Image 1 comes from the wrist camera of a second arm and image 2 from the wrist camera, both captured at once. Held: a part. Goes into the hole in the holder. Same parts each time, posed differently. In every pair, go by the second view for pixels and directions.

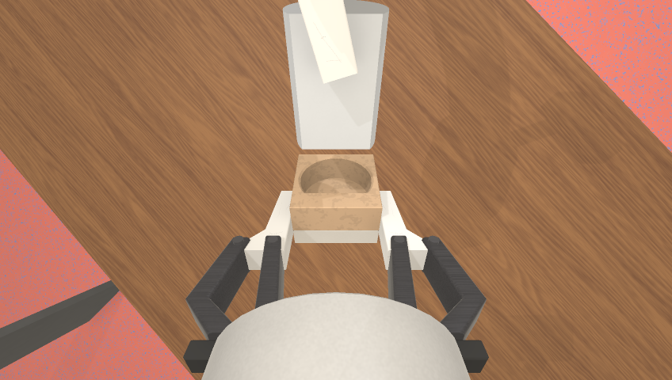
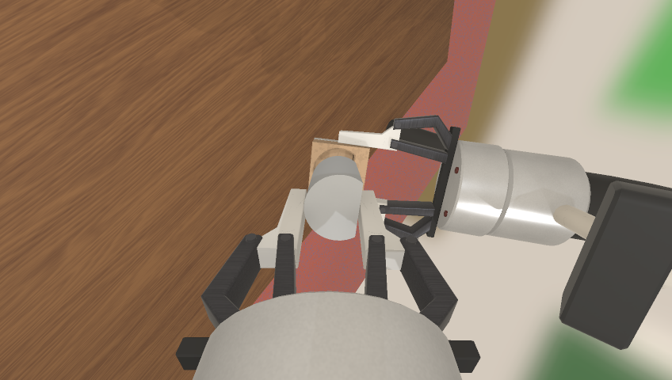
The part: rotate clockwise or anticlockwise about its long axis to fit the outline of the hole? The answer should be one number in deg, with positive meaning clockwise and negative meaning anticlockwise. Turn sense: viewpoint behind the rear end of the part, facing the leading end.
0
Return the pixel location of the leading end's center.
(337, 181)
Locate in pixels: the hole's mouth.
(337, 173)
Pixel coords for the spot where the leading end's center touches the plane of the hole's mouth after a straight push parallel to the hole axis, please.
(337, 173)

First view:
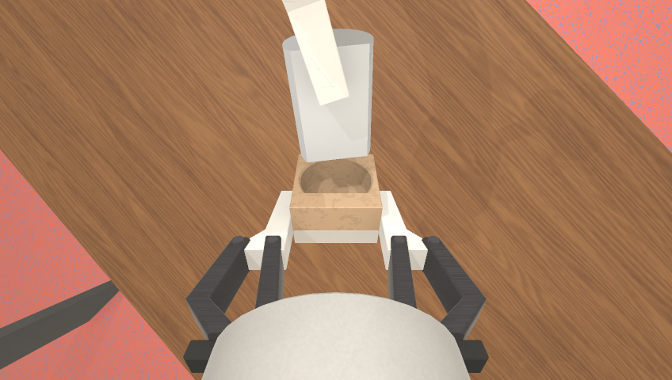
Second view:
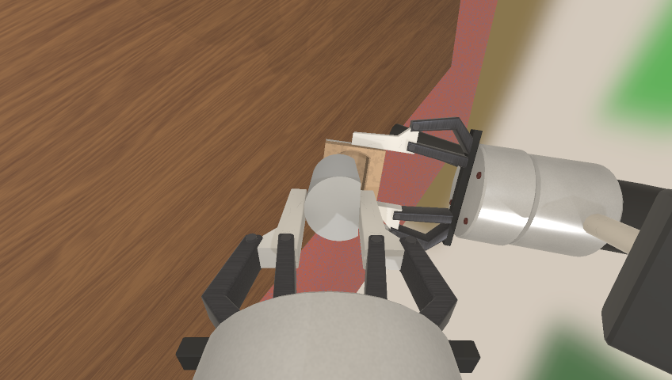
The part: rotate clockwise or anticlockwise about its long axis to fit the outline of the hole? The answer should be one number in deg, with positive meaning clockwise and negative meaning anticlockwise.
+6
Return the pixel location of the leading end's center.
(338, 179)
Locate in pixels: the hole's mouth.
(351, 176)
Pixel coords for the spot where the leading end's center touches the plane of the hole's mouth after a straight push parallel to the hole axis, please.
(338, 175)
